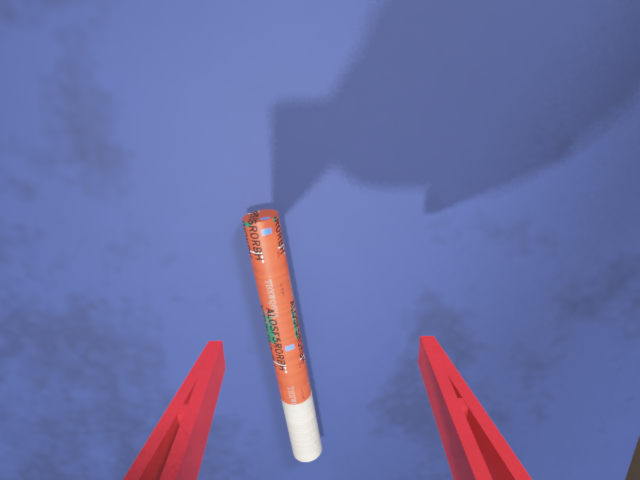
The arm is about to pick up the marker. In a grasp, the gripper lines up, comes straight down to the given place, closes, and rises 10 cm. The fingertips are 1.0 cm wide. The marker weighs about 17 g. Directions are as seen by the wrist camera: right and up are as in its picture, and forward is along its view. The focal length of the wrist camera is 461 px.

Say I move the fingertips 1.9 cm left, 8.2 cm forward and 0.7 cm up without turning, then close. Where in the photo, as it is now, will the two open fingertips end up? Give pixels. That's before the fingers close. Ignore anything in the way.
[219, 296] and [341, 293]

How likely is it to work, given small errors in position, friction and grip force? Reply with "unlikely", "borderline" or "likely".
likely
